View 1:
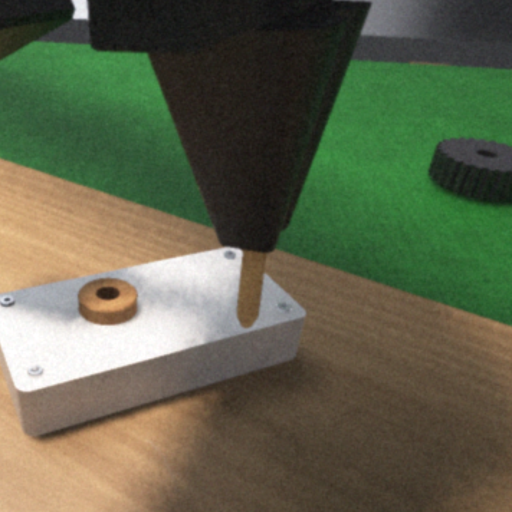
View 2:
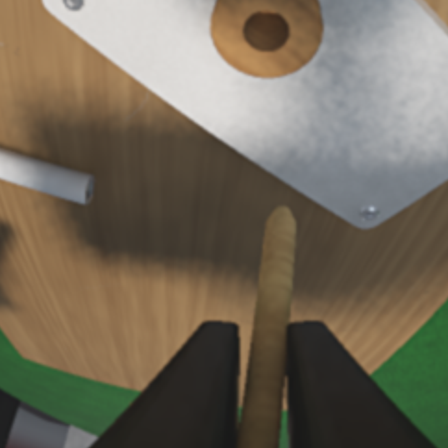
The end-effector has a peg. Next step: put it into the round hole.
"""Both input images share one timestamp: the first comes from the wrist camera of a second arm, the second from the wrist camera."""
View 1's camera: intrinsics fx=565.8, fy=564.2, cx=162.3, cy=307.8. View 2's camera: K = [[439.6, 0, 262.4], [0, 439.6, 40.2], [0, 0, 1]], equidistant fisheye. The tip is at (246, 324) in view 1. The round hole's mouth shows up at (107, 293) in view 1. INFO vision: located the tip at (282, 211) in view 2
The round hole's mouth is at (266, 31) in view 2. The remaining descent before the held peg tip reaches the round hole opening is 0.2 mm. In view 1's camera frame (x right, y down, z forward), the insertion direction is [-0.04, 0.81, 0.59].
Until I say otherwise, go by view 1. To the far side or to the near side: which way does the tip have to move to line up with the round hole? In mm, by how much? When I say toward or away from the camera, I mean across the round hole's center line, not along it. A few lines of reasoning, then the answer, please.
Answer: View 1: tip at (246, 324), round hole at (107, 293)
View 2: tip at (282, 211), round hole at (266, 31)
Let g be the gap along the axis, d the offset away from view 1's camera, and s the offset to the right in view 1
s ≈ 37.9 mm
In view 1 it looks -8.9 mm out along the axis: 0.82 g + 0.56 d - 0.08 s = -8.9
In view 2 it looks 6.3 mm across the axis (right is positive): 0.91 d + 0.42 s = 6.3
Solving: g = 0.1 mm, d = -10.6 mm
Final answer: 10.6 mm to the far side

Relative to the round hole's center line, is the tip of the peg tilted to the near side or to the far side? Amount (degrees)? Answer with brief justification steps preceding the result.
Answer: If it were straight, the peg would be seen about 53° from end-on
It's seen about 51° from end-on
Its tail end leans 53 - 51 = 2° to the near side, so its tip points to the far side
Final answer: 2° to the far side

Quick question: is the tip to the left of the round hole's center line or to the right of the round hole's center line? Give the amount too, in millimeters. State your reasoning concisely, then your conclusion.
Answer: Tip at (246, 324), round hole at (107, 293)
Gap along the axis ≈ 0.2 mm
Pushed straight in, it lands at (246, 325)
Its miss has a component of 139.9 px right
Scale that way ≈ 3.69 px/mm
Offset = 139.9 / 3.69 = 37.9 mm
Final answer: 37.9 mm right
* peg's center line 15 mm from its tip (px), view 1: (251, 278)
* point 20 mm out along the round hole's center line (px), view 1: (106, 229)
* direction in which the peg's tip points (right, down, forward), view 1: [0.00, 0.78, 0.62]
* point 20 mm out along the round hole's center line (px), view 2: (258, 117)
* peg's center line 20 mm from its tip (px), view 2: (274, 297)
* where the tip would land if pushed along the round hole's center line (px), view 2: (282, 210)

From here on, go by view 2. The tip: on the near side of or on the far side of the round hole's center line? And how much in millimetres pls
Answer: 39.2 mm to the far side

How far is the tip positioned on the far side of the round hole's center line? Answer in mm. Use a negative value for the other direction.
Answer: 39.2
